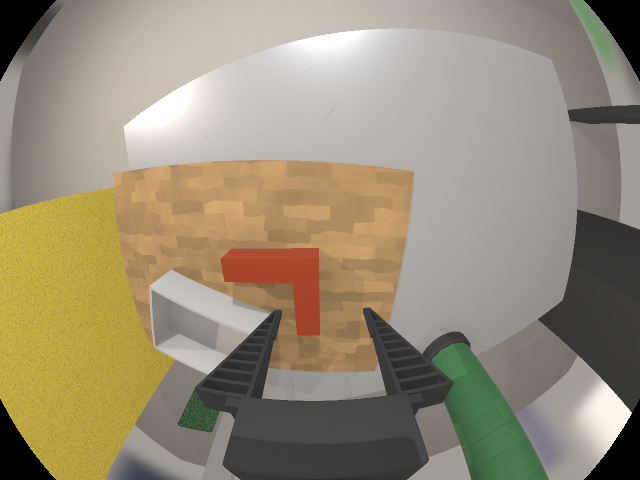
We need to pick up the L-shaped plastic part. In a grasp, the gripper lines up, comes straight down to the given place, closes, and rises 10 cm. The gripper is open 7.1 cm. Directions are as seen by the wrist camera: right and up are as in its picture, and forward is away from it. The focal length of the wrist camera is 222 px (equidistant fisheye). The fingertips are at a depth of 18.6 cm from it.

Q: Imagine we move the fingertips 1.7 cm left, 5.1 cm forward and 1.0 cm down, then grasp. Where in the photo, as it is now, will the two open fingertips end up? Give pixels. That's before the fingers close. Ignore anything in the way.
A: (274, 305) and (338, 304)

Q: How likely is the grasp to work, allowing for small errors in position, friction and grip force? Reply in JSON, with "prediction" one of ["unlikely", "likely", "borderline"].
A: {"prediction": "borderline"}

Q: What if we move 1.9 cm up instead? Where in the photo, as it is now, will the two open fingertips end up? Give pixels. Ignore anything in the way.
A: (281, 290) and (363, 288)

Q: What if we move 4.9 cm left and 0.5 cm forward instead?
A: (232, 307) and (307, 309)

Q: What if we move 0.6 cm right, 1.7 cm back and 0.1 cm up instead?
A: (286, 317) and (374, 314)

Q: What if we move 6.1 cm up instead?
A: (280, 242) and (364, 240)
